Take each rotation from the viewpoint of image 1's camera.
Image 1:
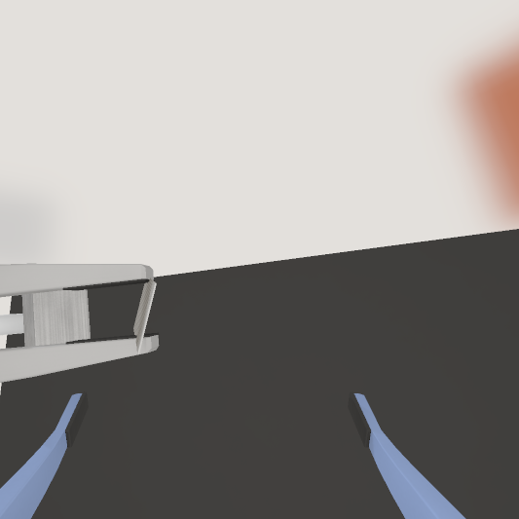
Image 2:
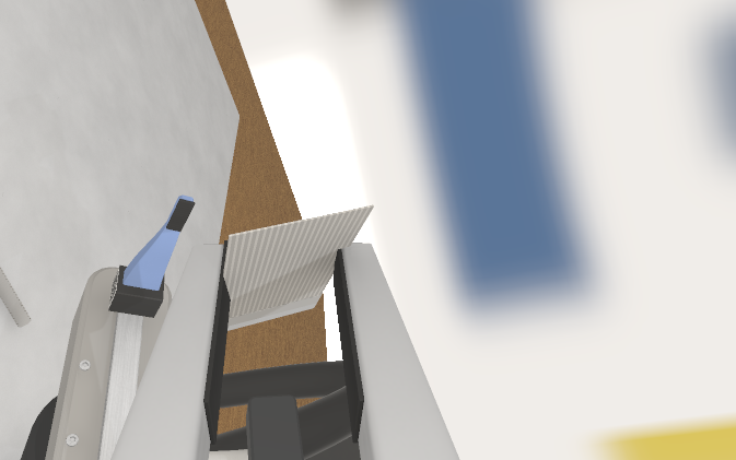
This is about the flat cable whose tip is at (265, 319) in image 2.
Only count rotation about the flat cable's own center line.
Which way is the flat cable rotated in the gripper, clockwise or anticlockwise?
Clockwise
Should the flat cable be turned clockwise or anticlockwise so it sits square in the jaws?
Anticlockwise
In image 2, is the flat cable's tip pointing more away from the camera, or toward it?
Away
